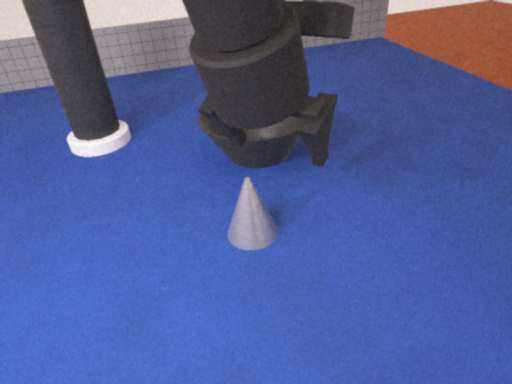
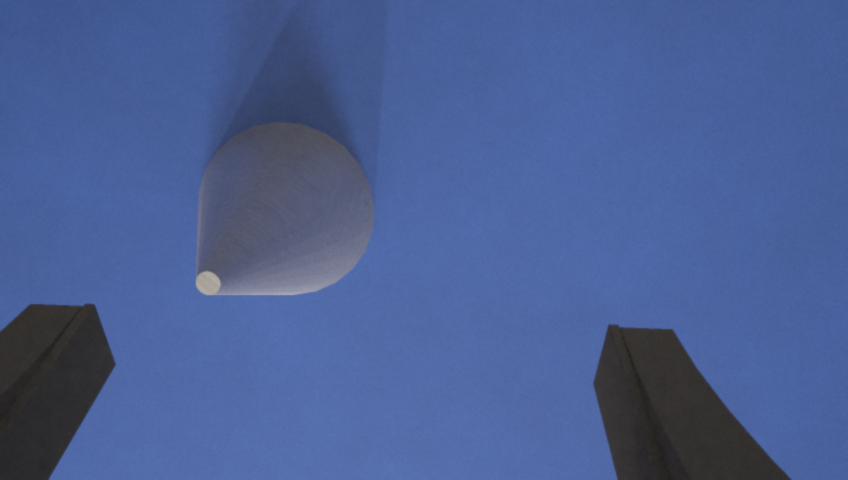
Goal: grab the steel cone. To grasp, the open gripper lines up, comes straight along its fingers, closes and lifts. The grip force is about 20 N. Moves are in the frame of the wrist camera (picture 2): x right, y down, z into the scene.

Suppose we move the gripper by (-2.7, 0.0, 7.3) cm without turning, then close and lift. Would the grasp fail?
Yes

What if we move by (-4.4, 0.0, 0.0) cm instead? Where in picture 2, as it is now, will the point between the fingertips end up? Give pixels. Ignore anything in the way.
(39, 344)
